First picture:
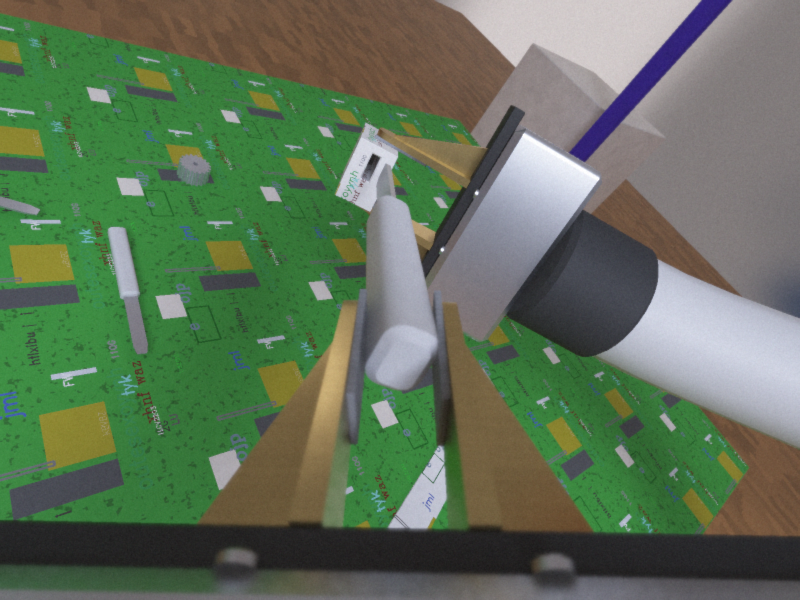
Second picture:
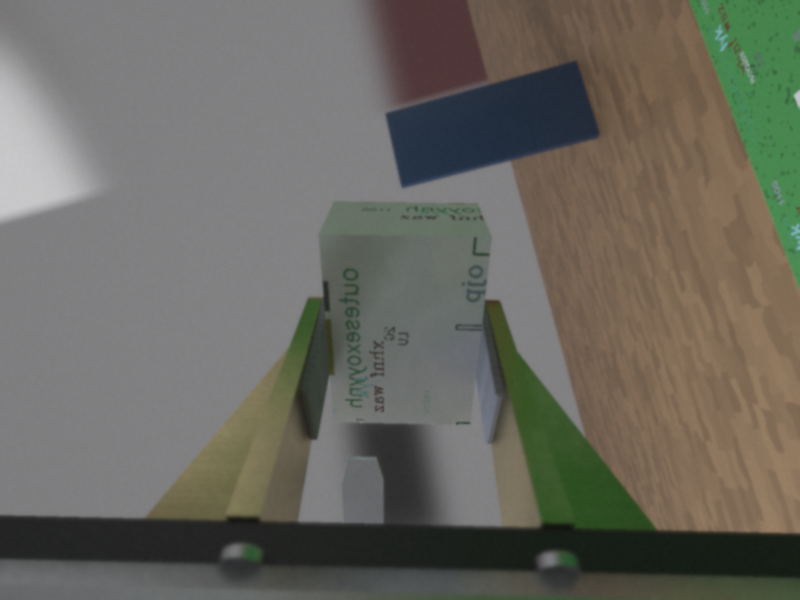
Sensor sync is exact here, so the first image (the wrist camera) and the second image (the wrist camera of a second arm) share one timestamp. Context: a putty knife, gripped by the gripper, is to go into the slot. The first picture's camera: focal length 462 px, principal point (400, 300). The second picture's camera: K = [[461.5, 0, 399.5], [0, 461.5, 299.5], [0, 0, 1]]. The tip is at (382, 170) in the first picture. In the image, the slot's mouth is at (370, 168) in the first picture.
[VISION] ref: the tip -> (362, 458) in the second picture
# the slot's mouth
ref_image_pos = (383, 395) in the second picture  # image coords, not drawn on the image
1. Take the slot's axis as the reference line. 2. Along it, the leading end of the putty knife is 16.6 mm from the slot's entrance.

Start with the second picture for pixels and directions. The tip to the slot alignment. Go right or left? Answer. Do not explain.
Right

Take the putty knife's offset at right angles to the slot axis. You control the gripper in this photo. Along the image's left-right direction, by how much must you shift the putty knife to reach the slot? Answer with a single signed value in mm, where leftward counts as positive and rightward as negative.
-5.6 mm

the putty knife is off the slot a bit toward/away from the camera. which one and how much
toward, 3.9 mm

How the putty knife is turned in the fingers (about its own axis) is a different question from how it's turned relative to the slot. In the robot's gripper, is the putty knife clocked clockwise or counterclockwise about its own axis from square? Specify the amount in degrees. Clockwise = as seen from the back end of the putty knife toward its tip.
Clockwise, 26 degrees

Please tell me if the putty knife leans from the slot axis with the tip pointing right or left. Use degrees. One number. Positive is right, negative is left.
0
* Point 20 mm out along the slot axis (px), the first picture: (368, 178)
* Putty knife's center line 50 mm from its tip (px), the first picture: (386, 208)
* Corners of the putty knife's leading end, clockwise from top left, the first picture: (385, 163), (387, 164), (380, 178), (378, 177)
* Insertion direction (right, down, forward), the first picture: [-0.02, -0.49, 0.87]
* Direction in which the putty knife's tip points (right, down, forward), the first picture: [-0.06, -0.50, 0.86]
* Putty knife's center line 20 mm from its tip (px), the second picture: (363, 513)
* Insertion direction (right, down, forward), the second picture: [0.01, -0.87, -0.49]
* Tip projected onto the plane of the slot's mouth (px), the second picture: (360, 407)
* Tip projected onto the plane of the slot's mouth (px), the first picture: (383, 162)
